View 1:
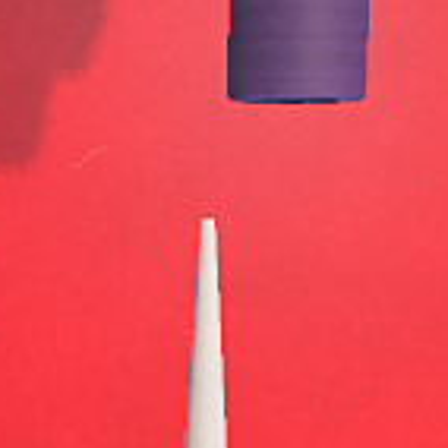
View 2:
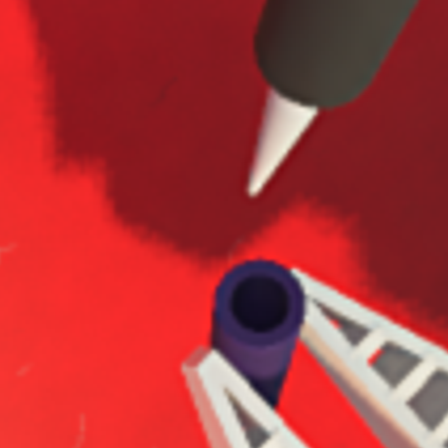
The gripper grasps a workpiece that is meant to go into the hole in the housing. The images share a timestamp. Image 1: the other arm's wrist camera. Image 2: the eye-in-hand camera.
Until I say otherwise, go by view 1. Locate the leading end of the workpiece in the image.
[207, 220]

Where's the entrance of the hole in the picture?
[296, 101]

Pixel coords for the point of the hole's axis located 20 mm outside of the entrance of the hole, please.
[291, 291]

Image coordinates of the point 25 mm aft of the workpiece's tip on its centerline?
[205, 434]

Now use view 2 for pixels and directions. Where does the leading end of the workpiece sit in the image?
[252, 188]

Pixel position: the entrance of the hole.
[260, 303]

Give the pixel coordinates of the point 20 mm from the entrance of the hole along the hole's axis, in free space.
[268, 263]

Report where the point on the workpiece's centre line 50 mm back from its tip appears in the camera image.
[308, 65]

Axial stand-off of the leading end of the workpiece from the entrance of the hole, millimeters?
12.9 mm

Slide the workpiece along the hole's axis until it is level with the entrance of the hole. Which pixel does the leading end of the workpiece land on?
[248, 217]

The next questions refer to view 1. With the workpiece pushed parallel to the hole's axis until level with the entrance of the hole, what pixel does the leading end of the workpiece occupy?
[208, 105]

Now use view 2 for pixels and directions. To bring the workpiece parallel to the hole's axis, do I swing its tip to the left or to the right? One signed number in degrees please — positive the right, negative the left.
5

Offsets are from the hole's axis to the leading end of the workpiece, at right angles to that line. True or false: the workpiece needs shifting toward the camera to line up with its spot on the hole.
True

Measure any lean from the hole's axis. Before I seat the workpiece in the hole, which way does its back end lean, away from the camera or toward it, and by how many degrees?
Toward the camera, by 3 degrees.

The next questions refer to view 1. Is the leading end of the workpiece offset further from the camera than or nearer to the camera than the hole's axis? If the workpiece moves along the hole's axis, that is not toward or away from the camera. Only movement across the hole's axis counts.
Further

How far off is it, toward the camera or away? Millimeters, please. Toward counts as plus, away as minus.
-10.0 mm
